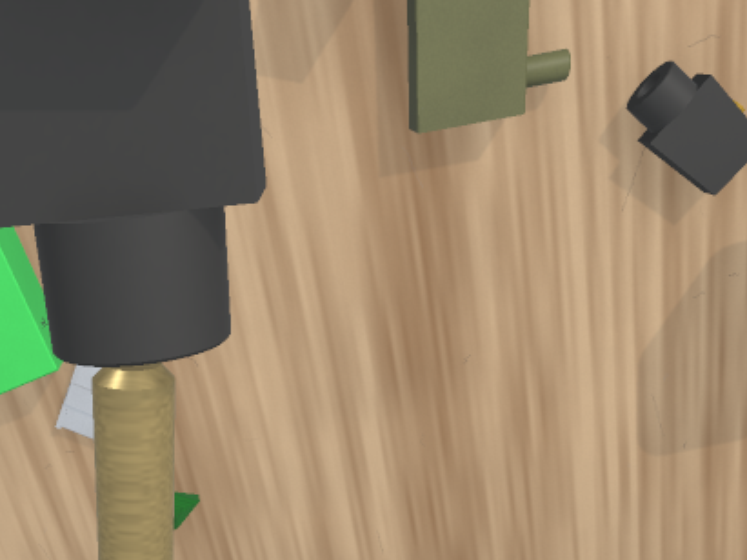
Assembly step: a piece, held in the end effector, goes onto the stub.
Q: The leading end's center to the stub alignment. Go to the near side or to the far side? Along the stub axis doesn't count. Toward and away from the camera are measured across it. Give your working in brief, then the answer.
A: Leading end at (141, 343), stub at (133, 363)
Gap along the axis ≈ 2.2 mm
Pushed straight on, it lands at (142, 369)
Its miss has a component of 5.4 px to the near side
Scale that way ≈ 2.97 px/mm
Offset = 5.4 / 2.97 = 1.8 mm
So: Far side

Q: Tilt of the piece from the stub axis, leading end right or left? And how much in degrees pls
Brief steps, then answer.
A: Leading end at (141, 343)
20 mm back along its center line: (113, 63)
If it were straight, that would be at (139, 62)
The difference has a component of 26.1 px left
At about 13.66 px/mm, that's 26.1 / 13.66 = 1.9 mm
Its back end leans asin(1.9 / 20) = 5° that way, so its leading end points right
So: Right, 5°

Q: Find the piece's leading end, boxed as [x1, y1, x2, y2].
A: [53, 321, 231, 368]

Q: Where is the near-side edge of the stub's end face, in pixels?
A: (133, 371)

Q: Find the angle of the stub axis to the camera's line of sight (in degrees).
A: 76°

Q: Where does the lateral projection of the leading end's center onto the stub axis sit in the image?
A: (132, 338)
